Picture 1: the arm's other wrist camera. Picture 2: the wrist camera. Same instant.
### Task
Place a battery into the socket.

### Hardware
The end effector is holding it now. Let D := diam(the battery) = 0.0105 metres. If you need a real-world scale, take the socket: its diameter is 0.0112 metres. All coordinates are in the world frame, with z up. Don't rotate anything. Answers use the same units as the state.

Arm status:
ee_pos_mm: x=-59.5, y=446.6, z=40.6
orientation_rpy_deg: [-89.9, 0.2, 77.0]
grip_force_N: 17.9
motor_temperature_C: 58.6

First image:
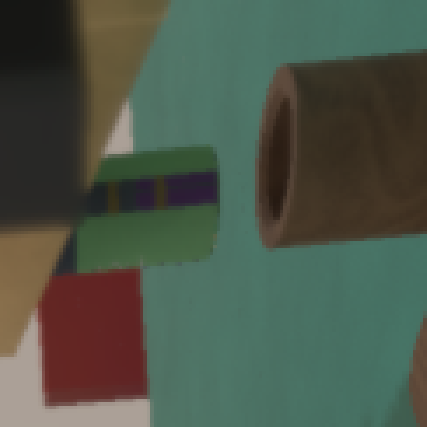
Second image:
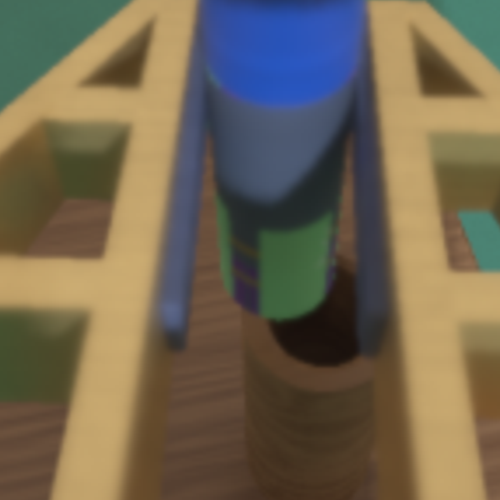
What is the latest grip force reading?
17.9 N
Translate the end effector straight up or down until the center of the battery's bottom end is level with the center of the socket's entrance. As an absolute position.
x=-59.5, y=446.6, z=33.1
